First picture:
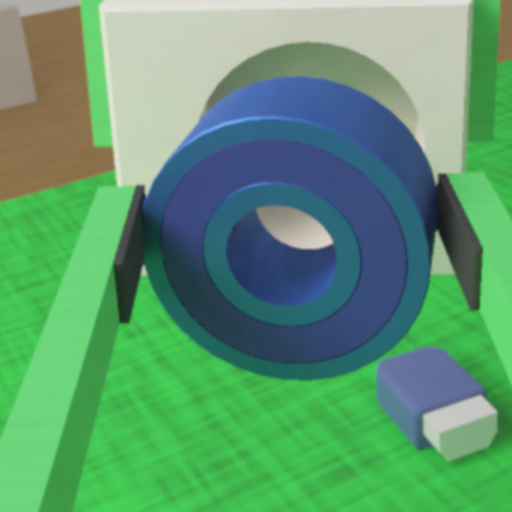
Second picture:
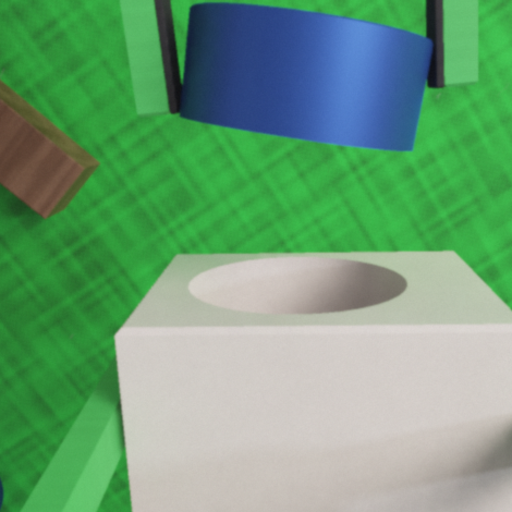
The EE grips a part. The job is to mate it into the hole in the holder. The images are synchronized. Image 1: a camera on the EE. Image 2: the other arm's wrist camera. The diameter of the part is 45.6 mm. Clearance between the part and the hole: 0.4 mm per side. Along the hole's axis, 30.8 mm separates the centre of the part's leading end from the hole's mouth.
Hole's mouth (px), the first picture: [309, 153]
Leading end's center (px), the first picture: [304, 203]
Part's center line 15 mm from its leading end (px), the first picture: [286, 243]
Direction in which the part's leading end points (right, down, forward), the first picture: [0.21, -0.38, 0.90]
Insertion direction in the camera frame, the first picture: [0.06, -0.38, 0.92]
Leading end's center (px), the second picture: [296, 132]
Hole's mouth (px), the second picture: [297, 281]
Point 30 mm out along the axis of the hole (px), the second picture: [296, 136]
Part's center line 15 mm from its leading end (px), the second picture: [308, 51]
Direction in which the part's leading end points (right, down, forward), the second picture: [-0.14, 0.94, 0.31]
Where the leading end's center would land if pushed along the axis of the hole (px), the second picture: [298, 285]
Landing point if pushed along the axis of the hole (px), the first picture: [308, 140]
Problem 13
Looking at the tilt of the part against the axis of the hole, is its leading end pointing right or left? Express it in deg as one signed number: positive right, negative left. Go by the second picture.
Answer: -9
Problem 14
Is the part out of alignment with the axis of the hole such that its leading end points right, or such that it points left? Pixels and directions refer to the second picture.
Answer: Left
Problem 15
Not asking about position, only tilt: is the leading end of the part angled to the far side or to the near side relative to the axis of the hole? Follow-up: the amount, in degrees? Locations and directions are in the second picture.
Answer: Near side, 1°
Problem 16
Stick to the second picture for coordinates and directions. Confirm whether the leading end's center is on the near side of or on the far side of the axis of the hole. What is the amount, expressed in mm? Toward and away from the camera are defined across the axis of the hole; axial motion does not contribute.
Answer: Near side, 2.8 mm
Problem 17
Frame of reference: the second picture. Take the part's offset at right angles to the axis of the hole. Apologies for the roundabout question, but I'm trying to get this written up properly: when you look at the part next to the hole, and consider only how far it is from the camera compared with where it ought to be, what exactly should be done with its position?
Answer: Move it farther from the camera
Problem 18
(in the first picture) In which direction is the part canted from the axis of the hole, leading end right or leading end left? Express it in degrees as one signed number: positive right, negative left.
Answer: 9
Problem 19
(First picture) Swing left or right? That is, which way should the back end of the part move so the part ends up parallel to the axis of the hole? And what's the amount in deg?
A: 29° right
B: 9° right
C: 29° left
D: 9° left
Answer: B
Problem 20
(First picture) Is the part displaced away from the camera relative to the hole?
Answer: No
